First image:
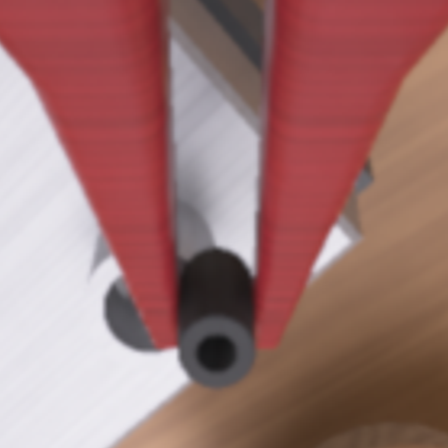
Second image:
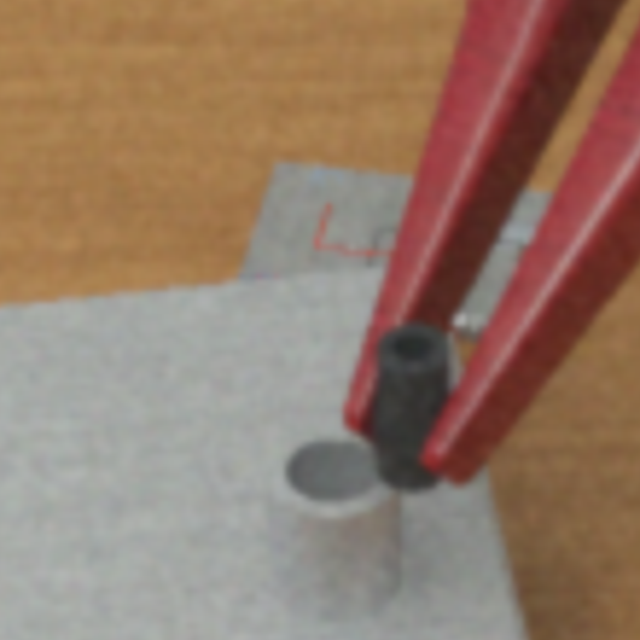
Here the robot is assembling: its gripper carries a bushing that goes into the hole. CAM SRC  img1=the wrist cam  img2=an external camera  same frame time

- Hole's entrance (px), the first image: [148, 310]
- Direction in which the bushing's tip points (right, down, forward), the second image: [-0.01, 0.69, 0.73]
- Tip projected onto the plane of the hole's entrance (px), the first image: [216, 277]
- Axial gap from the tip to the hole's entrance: 1.1 mm
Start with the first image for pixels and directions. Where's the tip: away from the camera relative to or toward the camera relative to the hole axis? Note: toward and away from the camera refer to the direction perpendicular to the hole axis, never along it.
Toward
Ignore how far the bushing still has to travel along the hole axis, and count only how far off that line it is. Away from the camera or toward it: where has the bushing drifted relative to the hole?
Toward it
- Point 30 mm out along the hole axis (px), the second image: [326, 217]
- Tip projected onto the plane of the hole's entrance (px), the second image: [411, 476]
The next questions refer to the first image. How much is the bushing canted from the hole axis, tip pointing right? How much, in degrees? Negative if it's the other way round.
-1
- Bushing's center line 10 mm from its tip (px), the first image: [216, 328]
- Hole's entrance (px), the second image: [333, 470]
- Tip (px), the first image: [216, 282]
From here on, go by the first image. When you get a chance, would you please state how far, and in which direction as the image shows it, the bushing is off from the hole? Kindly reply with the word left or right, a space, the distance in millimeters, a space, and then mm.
right 6.1 mm
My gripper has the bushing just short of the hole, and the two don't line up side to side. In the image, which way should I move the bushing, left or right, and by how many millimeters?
Left, 6.1 mm
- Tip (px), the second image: [411, 467]
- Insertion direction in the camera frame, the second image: [0.00, 0.70, 0.72]
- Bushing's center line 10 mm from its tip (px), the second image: [412, 386]
